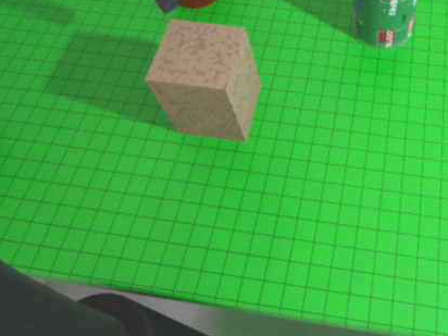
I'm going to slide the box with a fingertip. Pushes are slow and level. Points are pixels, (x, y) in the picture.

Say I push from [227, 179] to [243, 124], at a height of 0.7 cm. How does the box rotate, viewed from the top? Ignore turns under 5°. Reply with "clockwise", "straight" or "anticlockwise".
anticlockwise

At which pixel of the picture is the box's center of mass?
[210, 83]

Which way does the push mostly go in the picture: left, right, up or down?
up
